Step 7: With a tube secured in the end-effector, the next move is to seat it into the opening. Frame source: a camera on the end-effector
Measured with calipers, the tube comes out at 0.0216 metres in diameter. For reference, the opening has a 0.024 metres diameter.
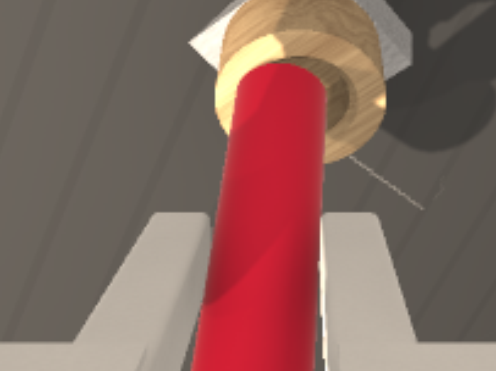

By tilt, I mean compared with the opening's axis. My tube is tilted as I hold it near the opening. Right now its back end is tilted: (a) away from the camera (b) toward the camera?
a
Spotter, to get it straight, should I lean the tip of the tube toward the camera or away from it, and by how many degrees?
Away from the camera, 6.5°
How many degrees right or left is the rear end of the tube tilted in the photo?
2.6° left.
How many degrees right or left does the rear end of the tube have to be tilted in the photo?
2.6° right.
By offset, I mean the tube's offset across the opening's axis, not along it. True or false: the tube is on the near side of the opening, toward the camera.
True
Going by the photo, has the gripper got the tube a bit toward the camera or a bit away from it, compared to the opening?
A bit toward the camera, 3 mm.
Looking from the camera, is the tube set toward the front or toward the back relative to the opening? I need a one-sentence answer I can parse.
It is set toward the front.
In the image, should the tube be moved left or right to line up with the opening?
Right
